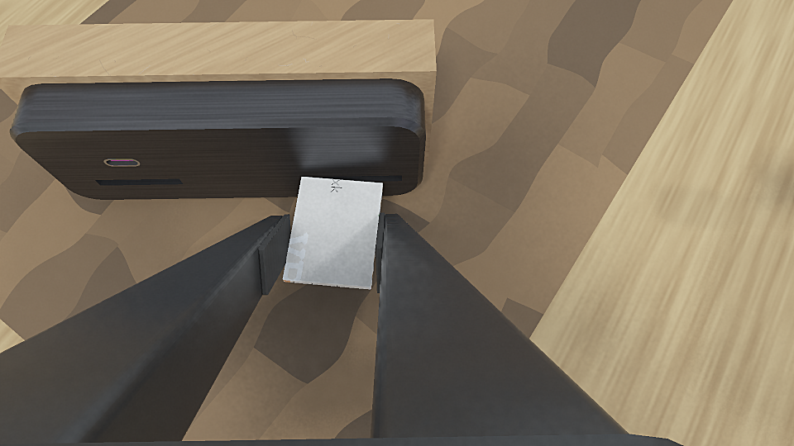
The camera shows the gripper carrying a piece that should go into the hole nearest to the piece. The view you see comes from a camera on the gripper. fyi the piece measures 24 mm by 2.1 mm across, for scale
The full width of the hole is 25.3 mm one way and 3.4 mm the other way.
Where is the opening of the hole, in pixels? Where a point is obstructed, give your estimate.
(360, 178)
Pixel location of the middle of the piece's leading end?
(342, 181)
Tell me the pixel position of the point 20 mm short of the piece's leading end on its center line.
(333, 243)
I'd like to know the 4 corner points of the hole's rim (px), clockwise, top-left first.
(317, 176), (402, 175), (402, 181), (319, 182)
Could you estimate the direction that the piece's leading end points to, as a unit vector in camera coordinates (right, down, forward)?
[0.09, -0.91, 0.40]
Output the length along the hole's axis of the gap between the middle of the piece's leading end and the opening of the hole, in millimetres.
2.8
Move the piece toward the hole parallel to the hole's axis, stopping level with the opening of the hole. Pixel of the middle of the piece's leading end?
(342, 172)
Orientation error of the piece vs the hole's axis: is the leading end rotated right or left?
Right
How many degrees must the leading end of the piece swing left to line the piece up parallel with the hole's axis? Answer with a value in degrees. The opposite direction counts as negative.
+6.1
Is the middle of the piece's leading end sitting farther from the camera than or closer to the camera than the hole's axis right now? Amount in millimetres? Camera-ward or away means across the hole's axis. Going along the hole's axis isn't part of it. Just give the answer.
3.4 mm closer
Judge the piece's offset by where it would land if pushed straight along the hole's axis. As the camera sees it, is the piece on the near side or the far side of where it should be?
the near side
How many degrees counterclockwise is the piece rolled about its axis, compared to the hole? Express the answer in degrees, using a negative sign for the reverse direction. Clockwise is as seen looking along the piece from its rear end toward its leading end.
0.0
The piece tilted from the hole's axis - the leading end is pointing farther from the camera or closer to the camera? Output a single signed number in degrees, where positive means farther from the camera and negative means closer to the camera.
-1.1
